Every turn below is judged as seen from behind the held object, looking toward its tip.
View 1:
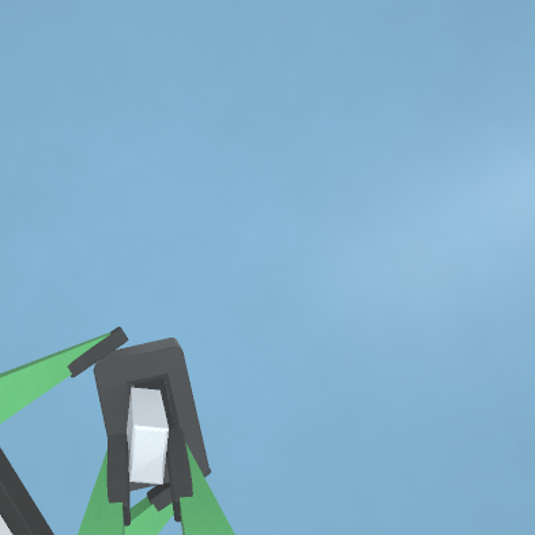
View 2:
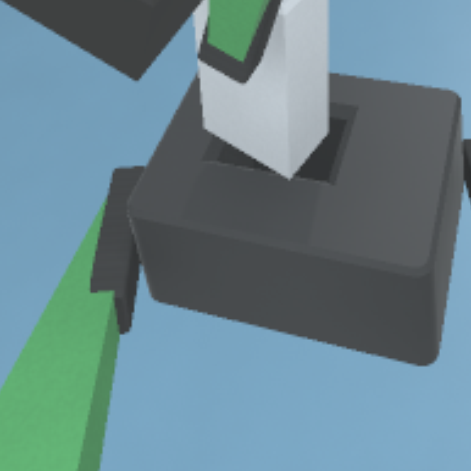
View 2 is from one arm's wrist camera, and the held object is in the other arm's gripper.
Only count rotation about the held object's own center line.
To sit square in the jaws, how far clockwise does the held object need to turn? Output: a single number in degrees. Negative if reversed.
-10
